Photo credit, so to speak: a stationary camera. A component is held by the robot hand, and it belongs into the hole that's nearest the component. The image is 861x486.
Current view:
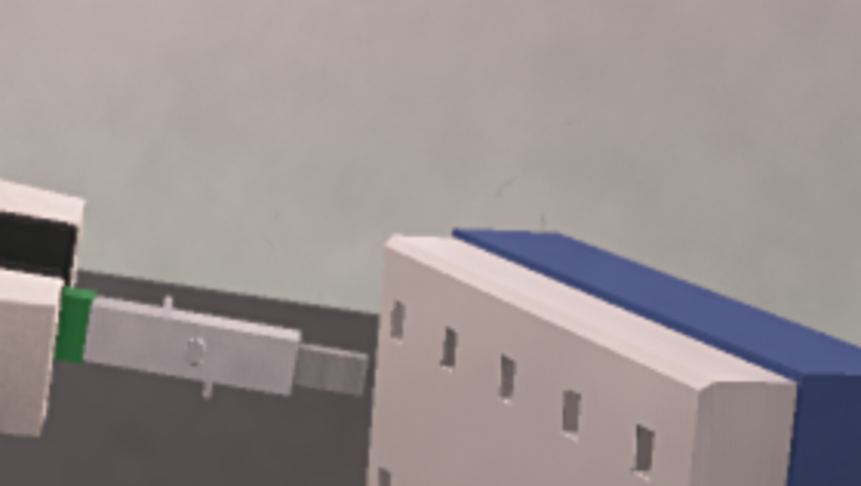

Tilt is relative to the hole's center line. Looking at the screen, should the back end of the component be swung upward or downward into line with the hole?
downward
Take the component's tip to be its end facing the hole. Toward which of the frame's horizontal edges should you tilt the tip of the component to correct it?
Toward the top edge
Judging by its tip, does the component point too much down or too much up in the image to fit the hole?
down
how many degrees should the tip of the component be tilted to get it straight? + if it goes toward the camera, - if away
-14°
